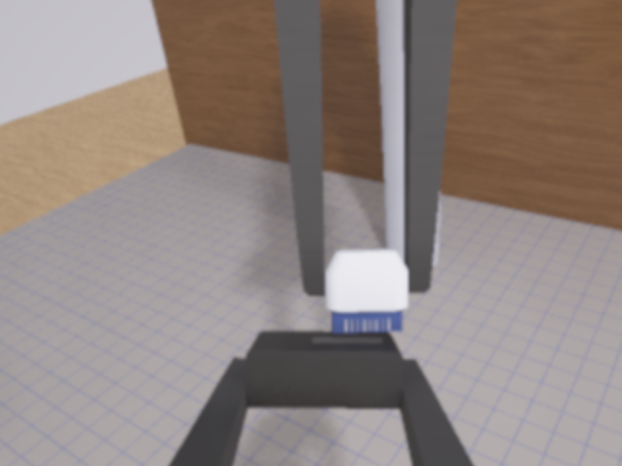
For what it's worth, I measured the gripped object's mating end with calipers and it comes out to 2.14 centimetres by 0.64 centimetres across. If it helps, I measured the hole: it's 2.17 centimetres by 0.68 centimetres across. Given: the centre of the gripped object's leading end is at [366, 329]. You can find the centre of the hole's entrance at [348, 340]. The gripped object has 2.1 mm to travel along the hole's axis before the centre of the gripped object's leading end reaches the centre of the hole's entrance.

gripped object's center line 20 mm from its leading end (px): [366, 264]
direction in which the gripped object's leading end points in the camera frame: [0.02, 0.99, 0.16]
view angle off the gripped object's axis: 76°
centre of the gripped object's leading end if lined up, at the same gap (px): [348, 333]
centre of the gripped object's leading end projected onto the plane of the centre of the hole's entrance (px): [366, 336]
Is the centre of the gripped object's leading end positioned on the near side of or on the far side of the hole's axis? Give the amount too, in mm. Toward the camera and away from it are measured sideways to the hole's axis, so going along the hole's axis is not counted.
Can't tell exactly from this view: probably between 1.0 mm to the far side and 12.0 mm to the far side. A closer look or another angle would help.
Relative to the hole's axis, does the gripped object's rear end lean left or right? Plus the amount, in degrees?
left, 2°
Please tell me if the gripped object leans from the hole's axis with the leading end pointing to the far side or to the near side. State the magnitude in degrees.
far side, 2°
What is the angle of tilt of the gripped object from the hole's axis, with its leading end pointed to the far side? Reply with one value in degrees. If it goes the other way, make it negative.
2
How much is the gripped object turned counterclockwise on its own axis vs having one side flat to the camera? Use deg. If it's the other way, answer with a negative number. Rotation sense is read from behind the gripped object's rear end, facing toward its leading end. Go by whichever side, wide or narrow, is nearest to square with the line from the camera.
5
